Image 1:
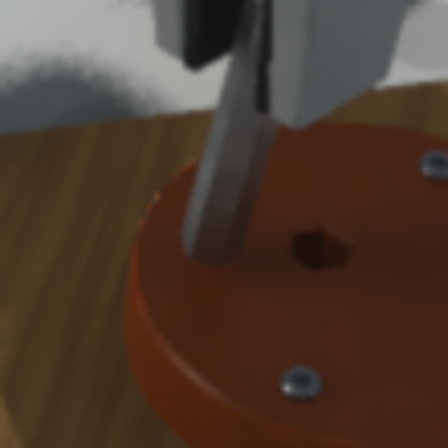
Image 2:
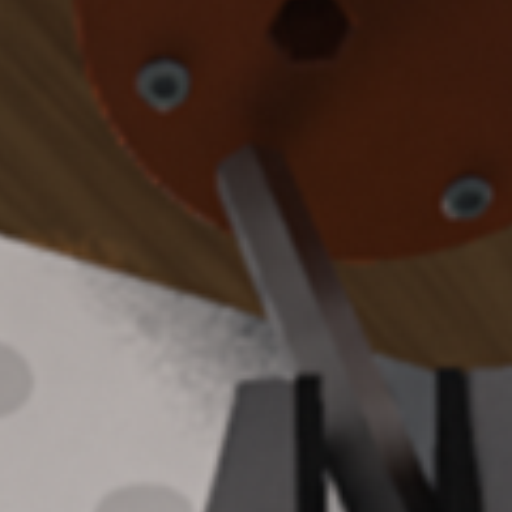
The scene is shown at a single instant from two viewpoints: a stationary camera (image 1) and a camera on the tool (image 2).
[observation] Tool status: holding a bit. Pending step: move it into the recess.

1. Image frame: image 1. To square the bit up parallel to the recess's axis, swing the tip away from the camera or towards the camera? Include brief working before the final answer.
If it were straight, the bit would be seen about 48° from end-on
It's seen about 38° from end-on
Its tail end leans 48 - 38 = 10° towards the camera, so its tip points away from the camera
=> towards
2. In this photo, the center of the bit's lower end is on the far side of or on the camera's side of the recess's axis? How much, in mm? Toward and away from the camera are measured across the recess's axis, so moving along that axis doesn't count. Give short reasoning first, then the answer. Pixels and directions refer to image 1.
Image 1: tip at (210, 245), recess at (318, 247)
Image 2: tip at (250, 170), recess at (311, 30)
Let g be the gap along the axis, d the offset away from image 1's camera, and s the offset to the right in image 1
s ≈ -14.6 mm
In image 1 it looks -2.2 mm out along the axis: 0.74 g + 0.67 d + 0.01 s = -2.2
In image 2 it looks 12.8 mm out along the axis: 0.49 g - 0.76 d - 0.43 s = 12.8
Solving: g = 3.2 mm, d = -6.5 mm
=> camera's side, 6.5 mm
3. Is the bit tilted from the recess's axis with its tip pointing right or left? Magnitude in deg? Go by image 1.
left, 5°
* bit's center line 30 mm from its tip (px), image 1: (249, 108)
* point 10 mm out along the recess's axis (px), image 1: (327, 192)
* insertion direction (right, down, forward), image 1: [-0.13, 0.78, 0.61]
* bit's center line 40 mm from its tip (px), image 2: (362, 440)
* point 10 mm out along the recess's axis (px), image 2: (321, 81)
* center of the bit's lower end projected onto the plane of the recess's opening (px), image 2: (248, 154)
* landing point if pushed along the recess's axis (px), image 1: (207, 263)
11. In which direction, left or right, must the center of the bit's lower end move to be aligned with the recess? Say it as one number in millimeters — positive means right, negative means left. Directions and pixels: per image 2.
8.8
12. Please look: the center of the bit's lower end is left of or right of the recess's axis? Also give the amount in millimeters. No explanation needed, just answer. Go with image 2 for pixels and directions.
left, 8.8 mm
